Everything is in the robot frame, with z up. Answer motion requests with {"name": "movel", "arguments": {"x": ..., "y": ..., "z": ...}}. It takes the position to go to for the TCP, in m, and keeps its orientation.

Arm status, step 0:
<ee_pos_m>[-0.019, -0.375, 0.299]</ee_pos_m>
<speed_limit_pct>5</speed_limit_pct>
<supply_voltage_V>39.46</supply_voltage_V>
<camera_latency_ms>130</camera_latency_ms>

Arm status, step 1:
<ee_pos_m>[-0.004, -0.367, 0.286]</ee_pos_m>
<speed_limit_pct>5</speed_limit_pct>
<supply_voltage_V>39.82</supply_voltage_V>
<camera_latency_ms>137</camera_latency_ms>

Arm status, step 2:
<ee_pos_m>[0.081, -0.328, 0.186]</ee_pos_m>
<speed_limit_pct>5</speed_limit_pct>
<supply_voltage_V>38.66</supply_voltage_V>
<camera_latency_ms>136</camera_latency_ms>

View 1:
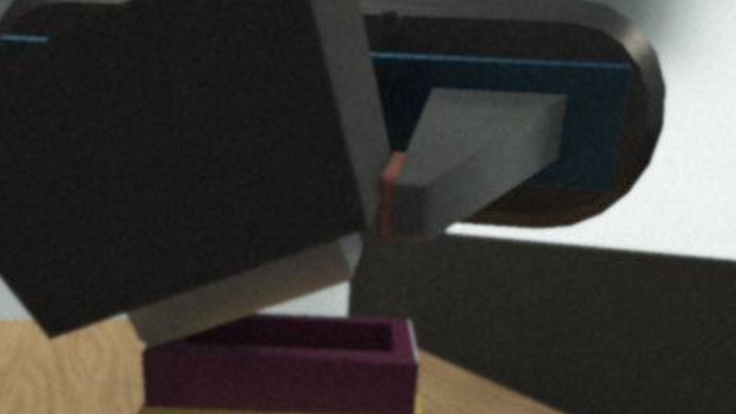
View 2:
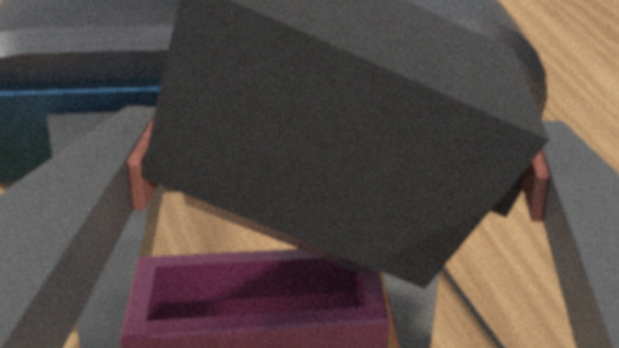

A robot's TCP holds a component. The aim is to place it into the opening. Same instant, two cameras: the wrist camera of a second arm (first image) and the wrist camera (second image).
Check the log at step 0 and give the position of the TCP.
[-0.019, -0.375, 0.299]
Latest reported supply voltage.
38.66 V
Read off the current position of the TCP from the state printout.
[0.081, -0.328, 0.186]
